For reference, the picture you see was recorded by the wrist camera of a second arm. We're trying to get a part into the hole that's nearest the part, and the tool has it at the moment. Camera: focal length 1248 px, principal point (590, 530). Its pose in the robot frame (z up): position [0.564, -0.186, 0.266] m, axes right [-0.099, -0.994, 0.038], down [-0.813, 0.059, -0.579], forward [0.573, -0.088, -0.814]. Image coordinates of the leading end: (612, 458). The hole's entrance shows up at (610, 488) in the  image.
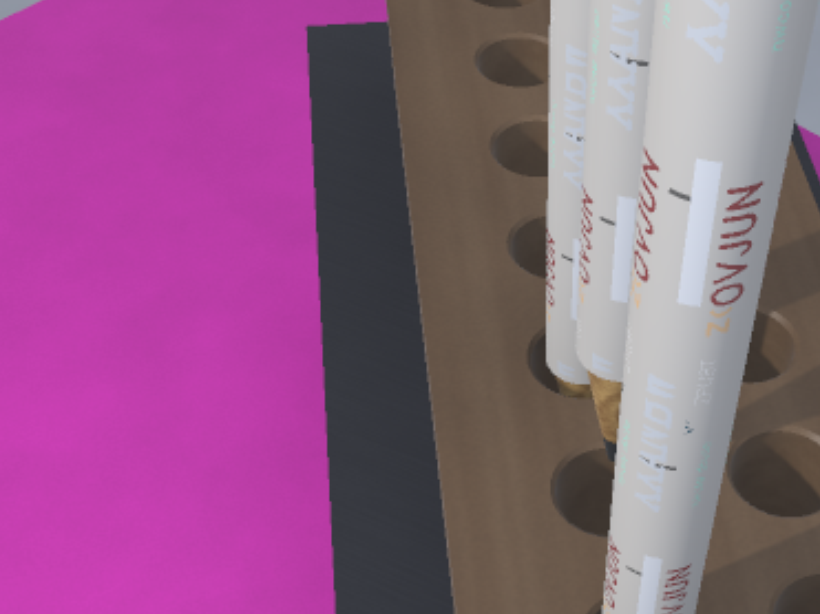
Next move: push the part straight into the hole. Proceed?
Not yet. Shift the part 1 mm to the near side. Then slide it straight in.

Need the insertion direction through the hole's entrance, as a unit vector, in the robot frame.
[0.00, 0.00, -1.00]

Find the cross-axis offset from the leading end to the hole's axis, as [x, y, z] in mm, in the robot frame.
[-1.5, 0.1, 0.0]

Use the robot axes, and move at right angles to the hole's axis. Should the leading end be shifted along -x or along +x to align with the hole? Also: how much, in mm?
-x, 1 mm
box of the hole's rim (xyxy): [555, 445, 666, 533]
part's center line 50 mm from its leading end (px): (638, 144)
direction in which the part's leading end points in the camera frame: [-0.04, 0.58, 0.81]
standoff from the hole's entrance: 5 mm
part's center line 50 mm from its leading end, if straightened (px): (638, 144)
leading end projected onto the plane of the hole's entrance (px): (610, 479)
